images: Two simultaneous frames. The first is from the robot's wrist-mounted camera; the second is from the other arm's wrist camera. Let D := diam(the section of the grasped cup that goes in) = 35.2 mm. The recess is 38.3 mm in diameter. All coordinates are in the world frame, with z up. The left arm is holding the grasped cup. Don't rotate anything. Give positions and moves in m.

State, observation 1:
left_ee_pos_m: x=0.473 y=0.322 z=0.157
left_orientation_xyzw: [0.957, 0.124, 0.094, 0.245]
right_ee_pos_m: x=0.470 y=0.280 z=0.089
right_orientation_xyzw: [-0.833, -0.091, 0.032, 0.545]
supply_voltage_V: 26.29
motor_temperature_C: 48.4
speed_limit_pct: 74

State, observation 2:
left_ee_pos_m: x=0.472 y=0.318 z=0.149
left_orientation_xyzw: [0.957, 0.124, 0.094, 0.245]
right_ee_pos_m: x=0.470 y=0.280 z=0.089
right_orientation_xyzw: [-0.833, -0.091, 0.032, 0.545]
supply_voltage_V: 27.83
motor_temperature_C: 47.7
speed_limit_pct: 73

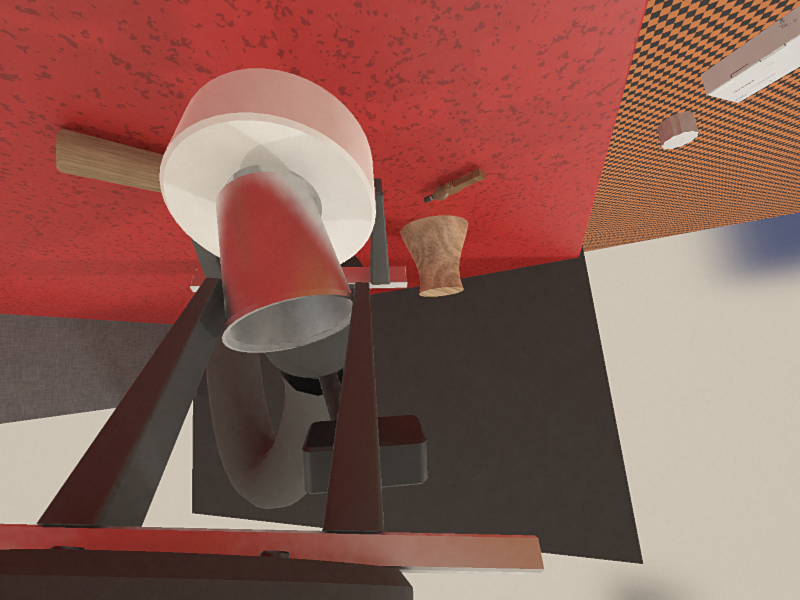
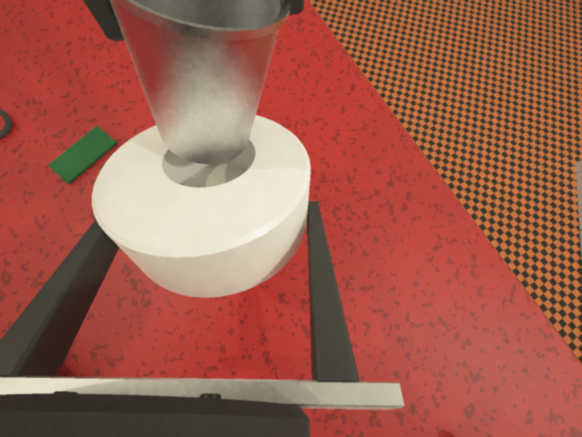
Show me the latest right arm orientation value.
[-0.833, -0.091, 0.032, 0.545]

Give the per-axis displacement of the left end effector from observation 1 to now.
x=-0.001 y=-0.004 z=-0.008
